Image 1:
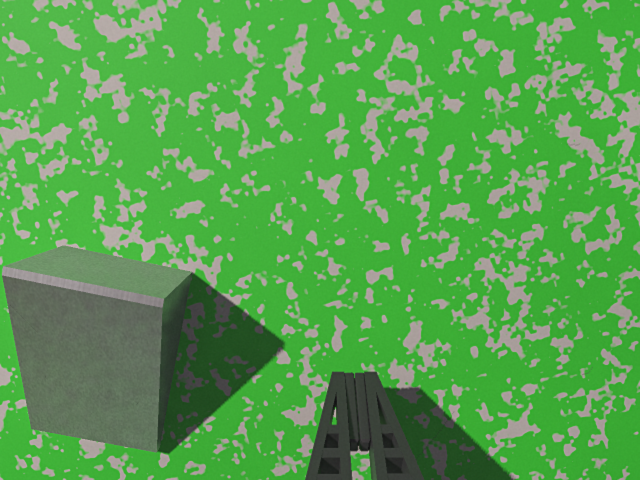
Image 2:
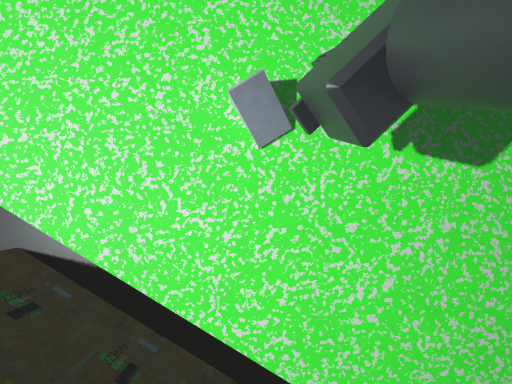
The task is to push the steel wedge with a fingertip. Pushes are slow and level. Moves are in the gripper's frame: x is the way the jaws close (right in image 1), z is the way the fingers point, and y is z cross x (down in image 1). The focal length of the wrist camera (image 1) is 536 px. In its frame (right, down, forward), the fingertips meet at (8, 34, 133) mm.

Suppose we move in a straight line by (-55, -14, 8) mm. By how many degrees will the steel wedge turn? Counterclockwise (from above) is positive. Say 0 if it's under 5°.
18
